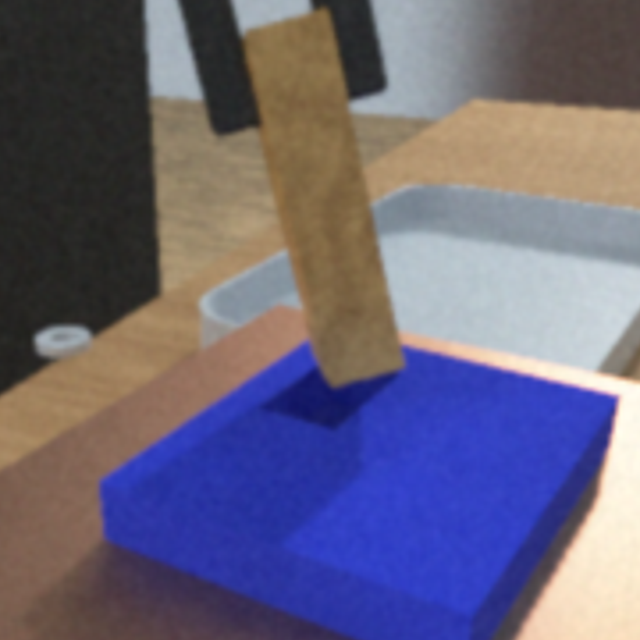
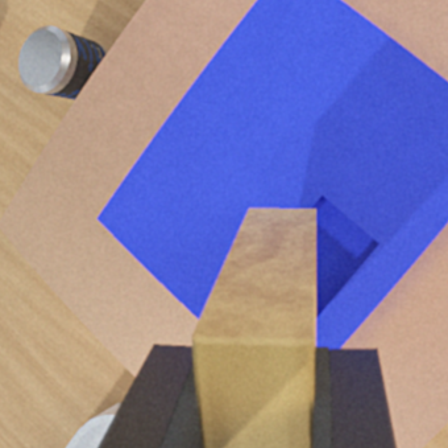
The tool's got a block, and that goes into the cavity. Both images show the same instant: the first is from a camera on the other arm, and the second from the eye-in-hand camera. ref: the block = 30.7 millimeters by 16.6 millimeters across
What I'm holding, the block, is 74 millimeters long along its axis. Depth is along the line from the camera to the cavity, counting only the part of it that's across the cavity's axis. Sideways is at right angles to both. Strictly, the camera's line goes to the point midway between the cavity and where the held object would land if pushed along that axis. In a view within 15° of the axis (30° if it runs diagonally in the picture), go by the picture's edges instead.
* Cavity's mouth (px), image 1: (332,390)
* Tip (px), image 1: (356,362)
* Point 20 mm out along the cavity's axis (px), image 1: (335,309)
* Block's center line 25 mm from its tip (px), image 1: (332,256)
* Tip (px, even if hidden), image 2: (283,266)
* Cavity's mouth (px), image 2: (310,268)
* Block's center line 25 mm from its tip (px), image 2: (277,305)
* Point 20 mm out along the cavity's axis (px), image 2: (289,279)
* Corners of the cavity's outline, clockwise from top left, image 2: (321,194), (379,243), (299,338), (244,290)
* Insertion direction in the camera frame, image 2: [0.21, 0.04, 0.98]
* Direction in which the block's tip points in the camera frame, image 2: [-0.02, -0.16, 0.99]
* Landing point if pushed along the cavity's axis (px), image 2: (291,263)
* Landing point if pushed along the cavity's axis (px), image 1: (355,390)
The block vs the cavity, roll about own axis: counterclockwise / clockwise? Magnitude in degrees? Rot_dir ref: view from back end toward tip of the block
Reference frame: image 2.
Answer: Counterclockwise, 38°
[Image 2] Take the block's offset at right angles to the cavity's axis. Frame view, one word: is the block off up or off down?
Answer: up
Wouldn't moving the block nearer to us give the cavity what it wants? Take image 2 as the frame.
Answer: Yes
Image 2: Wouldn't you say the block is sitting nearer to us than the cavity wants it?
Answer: No
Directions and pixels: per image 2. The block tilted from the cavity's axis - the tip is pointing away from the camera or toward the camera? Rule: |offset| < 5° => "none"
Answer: Away
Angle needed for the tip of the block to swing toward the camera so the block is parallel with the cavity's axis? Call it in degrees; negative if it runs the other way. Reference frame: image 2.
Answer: +6
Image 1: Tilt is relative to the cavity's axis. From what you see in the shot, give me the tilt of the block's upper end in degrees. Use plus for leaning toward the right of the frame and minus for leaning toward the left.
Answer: -15°
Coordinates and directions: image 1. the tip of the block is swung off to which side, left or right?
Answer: right
